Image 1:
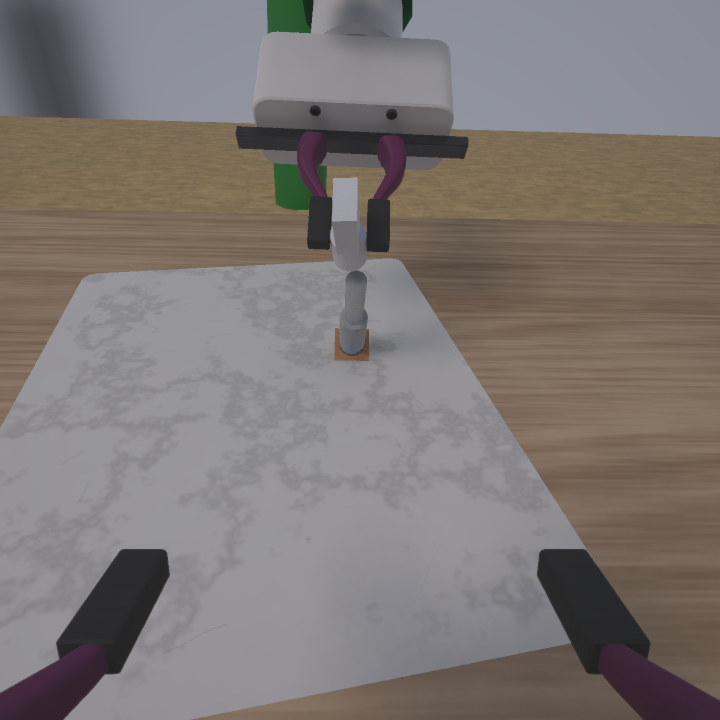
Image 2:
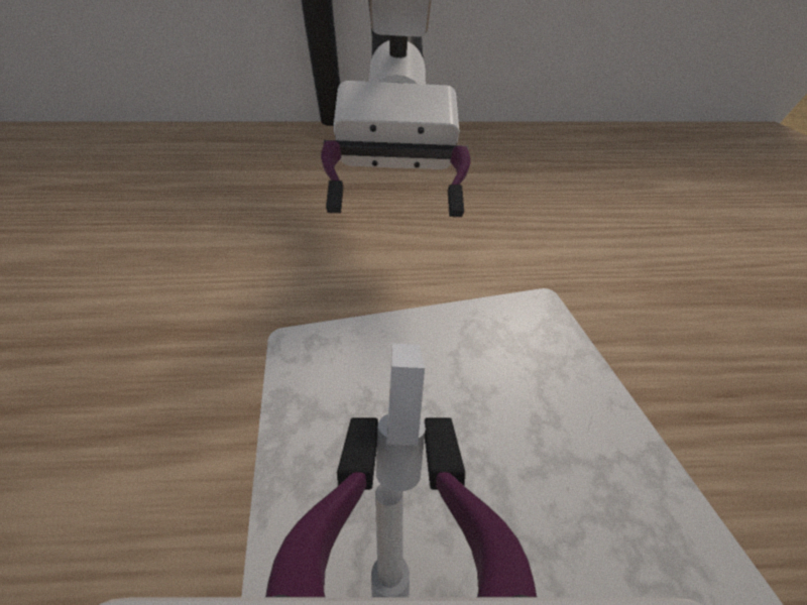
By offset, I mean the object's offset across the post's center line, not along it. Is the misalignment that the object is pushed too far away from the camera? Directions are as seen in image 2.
No
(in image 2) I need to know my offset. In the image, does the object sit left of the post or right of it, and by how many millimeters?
Right of it, 3 mm
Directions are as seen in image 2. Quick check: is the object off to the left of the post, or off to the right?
It's off to the right.
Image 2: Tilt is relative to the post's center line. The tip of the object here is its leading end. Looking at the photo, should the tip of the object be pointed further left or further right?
It should be pointed further right.
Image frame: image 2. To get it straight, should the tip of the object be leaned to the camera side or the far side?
Lean it 3° to the far side.
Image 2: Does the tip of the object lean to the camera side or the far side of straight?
It leans to the camera side, by 3°.
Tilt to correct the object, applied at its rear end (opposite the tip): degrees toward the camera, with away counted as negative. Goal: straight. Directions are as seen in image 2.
3°
